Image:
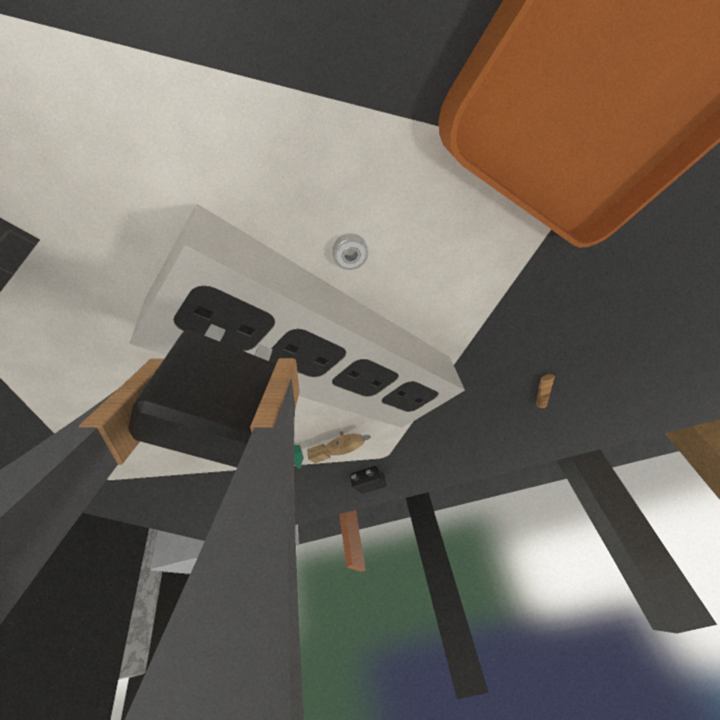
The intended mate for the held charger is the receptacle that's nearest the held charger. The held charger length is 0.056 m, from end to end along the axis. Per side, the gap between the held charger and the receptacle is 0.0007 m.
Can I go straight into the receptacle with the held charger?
No. Swing the held charger's back end 13 degrees right and 6 degrees farther from the camera, pivoting on its tip. Twist it 12 degrees clockwise, as seen from its back end. Shift the held charger 8 mm left and 8 mm farther from the camera. Then guide it straight in.
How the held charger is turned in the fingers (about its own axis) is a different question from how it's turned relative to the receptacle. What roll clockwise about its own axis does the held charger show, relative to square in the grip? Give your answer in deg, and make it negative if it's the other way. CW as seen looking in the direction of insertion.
+31
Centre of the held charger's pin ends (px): x=241, y=339
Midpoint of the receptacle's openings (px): x=226, y=322
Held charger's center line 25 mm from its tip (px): x=224, y=377
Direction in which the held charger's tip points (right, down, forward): [0.00, -0.66, 0.75]
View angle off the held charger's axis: 42 degrees
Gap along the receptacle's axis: 18 mm
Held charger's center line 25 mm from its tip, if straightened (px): x=239, y=383
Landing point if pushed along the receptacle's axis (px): x=243, y=313
